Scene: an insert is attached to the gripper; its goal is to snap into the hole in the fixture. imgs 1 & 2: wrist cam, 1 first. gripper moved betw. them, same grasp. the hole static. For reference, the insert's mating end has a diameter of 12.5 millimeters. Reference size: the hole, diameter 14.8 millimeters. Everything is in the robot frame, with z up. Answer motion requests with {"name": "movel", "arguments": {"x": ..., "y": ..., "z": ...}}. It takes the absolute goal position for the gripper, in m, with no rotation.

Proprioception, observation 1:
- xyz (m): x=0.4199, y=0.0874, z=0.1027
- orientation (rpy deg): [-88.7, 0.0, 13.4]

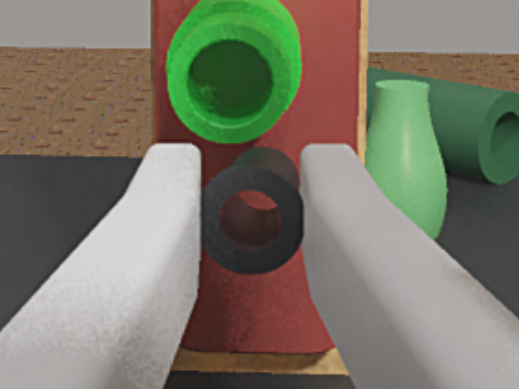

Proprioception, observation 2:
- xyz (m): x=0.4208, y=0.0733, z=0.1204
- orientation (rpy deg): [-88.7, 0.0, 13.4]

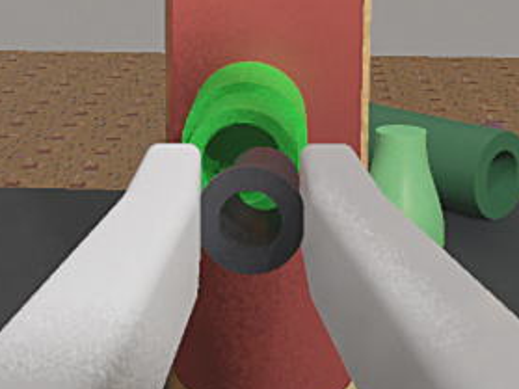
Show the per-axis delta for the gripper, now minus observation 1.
x=0.0009, y=-0.0141, z=0.0177
